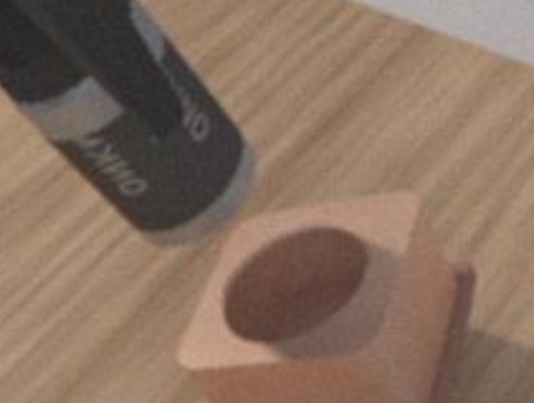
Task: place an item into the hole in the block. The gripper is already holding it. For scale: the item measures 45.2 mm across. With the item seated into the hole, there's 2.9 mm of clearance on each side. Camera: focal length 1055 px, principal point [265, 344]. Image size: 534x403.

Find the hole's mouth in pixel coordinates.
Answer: [293, 283]
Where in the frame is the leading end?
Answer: [198, 192]
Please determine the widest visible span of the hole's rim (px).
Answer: 160 px
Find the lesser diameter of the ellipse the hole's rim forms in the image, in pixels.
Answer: 94 px
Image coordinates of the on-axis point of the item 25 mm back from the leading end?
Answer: [153, 141]
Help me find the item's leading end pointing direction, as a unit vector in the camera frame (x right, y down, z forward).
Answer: [0.49, 0.51, 0.71]
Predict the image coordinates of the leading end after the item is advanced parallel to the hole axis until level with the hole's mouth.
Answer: [244, 264]
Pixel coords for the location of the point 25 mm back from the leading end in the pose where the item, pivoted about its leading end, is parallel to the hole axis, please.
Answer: [158, 131]
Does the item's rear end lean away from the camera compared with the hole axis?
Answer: No
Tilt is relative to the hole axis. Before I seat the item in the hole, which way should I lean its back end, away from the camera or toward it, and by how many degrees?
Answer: Away from the camera, by 8 degrees.
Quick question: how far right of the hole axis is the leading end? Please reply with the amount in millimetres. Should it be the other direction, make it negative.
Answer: -10.3
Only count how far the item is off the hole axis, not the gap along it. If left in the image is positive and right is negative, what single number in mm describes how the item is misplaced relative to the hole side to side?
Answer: +10.3 mm
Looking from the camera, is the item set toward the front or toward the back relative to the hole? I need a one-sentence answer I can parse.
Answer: It is set toward the back.
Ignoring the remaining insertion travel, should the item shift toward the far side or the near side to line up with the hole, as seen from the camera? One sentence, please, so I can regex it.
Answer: It should shift toward the near side.
